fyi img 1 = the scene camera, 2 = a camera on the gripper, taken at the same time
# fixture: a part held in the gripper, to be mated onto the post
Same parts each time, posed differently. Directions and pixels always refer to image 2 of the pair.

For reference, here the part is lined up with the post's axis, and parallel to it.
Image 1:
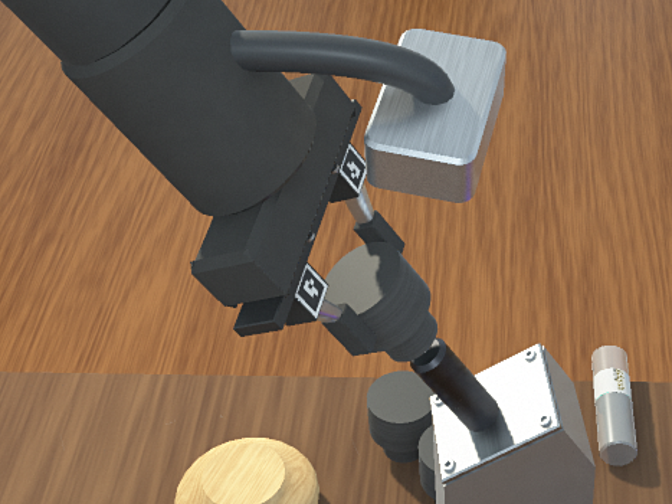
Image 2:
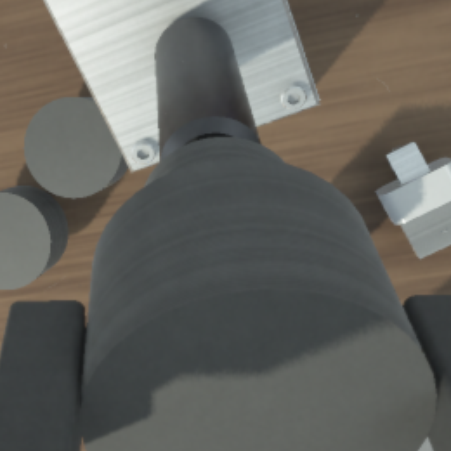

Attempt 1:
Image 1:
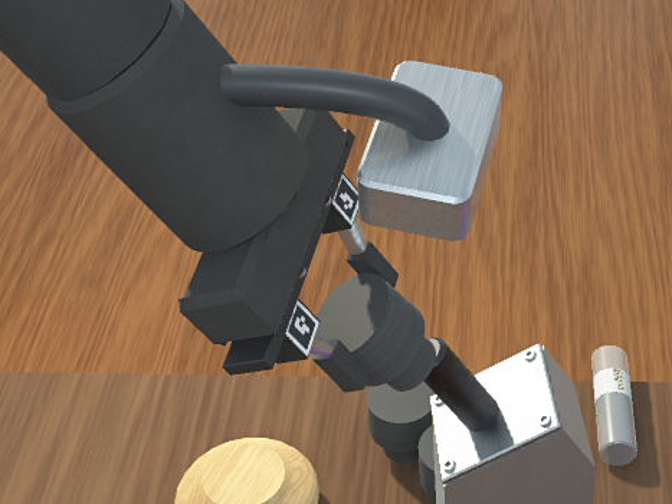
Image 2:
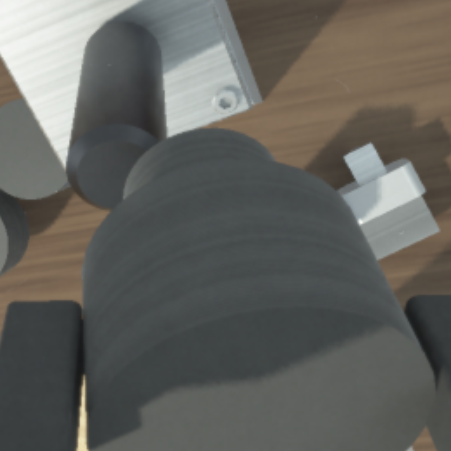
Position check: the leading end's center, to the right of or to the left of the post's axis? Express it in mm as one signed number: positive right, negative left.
13.6
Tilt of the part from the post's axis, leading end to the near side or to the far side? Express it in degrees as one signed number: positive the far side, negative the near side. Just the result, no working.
-4.3
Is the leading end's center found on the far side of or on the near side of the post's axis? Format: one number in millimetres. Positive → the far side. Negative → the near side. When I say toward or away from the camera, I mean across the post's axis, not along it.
-2.5
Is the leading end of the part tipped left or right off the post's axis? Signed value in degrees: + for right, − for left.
-4.5
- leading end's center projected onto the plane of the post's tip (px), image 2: (197, 159)

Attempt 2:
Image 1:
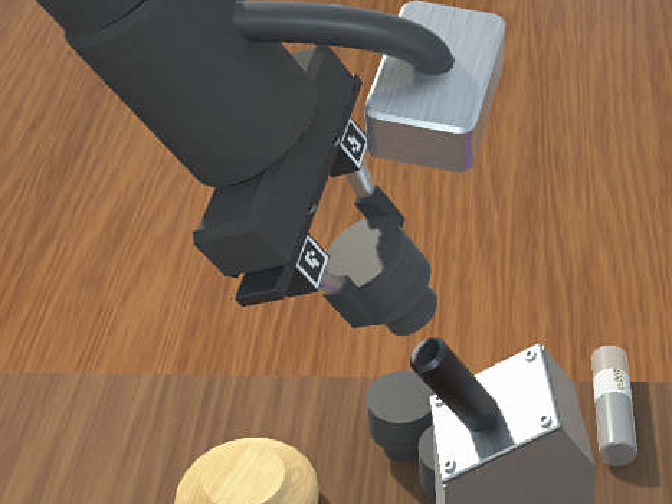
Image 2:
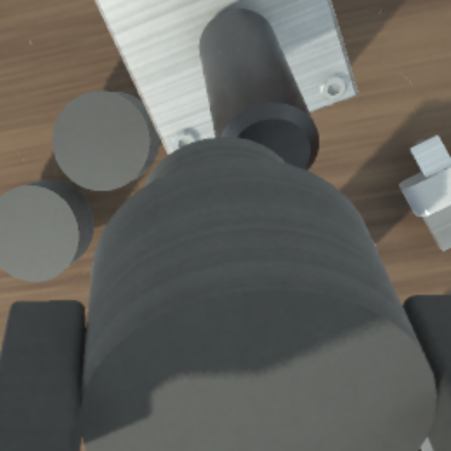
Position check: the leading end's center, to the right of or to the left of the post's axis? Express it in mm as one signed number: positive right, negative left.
-10.1
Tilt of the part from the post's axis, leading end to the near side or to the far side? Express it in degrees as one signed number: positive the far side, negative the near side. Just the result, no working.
0.0
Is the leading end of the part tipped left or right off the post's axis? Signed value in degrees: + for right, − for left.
0.0
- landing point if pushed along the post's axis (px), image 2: (210, 155)

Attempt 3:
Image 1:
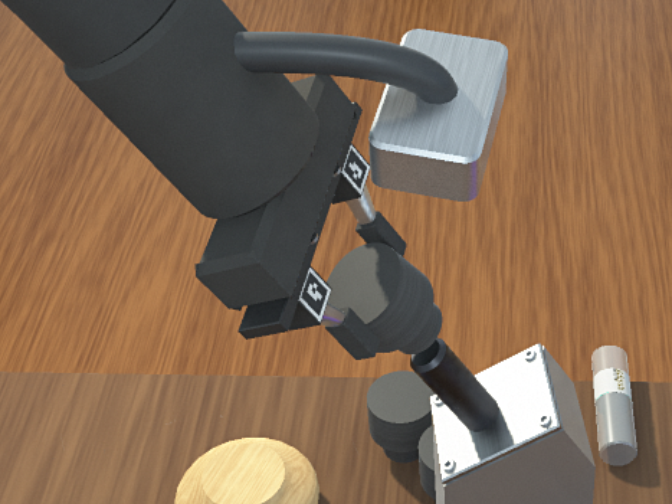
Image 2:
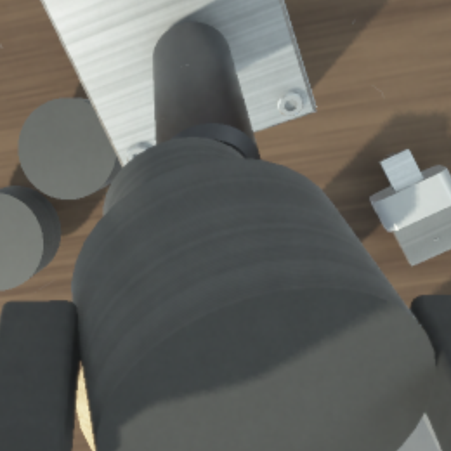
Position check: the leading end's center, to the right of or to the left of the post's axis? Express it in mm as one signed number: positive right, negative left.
-5.3
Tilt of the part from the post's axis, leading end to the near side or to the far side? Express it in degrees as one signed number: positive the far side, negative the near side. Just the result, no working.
-2.0
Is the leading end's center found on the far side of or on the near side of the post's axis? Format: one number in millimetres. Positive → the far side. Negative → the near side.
-1.7
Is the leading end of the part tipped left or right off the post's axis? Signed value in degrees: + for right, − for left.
-10.4
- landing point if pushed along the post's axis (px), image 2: (177, 170)

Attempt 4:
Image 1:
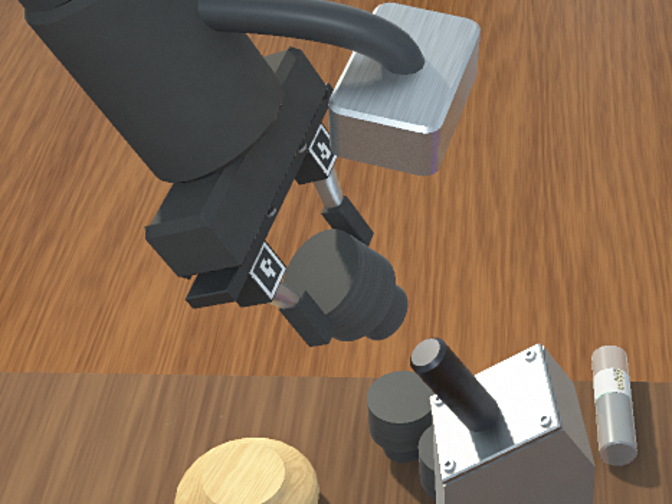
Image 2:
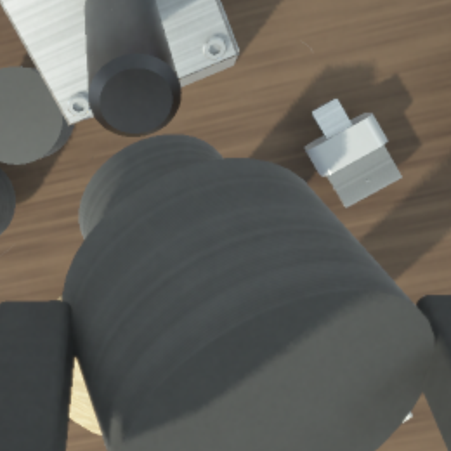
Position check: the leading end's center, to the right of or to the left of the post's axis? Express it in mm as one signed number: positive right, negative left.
0.4
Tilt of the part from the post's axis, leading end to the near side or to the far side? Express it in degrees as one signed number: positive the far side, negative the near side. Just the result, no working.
-4.5
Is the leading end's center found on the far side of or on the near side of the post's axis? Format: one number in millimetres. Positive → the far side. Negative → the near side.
1.8
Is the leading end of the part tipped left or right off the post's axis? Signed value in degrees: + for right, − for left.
-13.6
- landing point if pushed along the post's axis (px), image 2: (139, 109)
